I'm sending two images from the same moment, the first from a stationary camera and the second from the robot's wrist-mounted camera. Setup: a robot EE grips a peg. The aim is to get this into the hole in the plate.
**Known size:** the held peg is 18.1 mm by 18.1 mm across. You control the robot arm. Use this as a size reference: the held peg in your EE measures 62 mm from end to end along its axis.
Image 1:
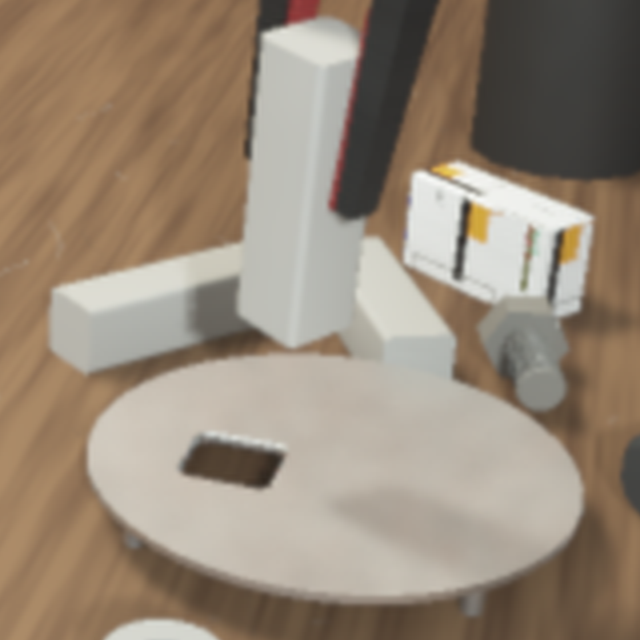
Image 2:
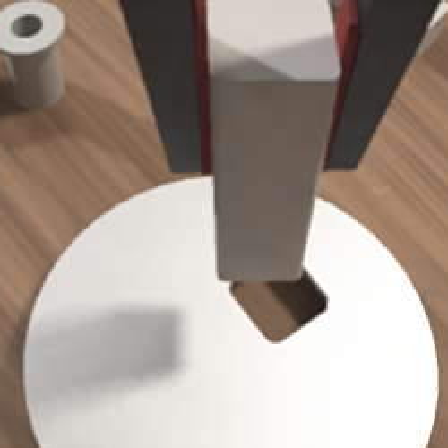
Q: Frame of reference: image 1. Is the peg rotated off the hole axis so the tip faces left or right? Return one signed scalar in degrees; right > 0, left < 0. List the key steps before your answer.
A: Tip at (294, 317)
50 mm back along its center line: (318, 98)
If it were straight, that would be at (314, 88)
The difference has a component of 4.9 px right
At about 5.13 px/mm, that's 4.9 / 5.13 = 1.0 mm
Its top leans asin(1.0 / 50) = 1° that way, so its tip points left
Answer: -1

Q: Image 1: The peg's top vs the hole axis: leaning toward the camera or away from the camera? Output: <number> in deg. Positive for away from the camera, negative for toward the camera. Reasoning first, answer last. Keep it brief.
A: If it were straight, the peg would be seen about 65° from end-on
It's seen about 60° from end-on
Its top leans 65 - 60 = 5° toward the camera, so its tip points away from the camera
Answer: -5

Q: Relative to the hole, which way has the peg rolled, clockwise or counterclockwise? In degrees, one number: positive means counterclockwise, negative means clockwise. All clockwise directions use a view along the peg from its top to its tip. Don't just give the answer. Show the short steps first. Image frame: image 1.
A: Across its tip, its midline runs from (261, 329) to (326, 305)
Matched to the hole, that would run from (284, 338) to (304, 297)
So it's rolled about 35° clockwise
Answer: -35

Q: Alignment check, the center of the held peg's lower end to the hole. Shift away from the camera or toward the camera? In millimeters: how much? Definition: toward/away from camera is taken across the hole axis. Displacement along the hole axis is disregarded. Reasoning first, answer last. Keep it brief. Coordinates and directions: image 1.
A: Image 1: tip at (294, 317), hole at (233, 459)
Image 2: tip at (257, 243), hole at (280, 295)
Let g be the gap along the axis, d the offset away from image 1's camera, and s the offset to the right in image 1
s ≈ 10.6 mm
In image 1 it looks 30.8 mm out along the axis: 0.88 g + 0.48 d - 0.01 s = 30.8
In image 2 it looks -8.8 mm across the axis (right is positive): 0.94 d - 0.34 s = -8.8
Solving: g = 38.1 mm, d = -5.5 mm
Answer: Away, 5.5 mm
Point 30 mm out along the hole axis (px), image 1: (242, 337)
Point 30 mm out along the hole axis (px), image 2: (300, 245)
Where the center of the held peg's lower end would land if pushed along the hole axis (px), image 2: (238, 308)
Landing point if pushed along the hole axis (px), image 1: (280, 476)

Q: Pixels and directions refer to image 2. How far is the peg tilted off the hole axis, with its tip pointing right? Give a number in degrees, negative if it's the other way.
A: +6

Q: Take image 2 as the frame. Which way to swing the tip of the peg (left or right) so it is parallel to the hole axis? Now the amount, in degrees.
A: Left, 6°
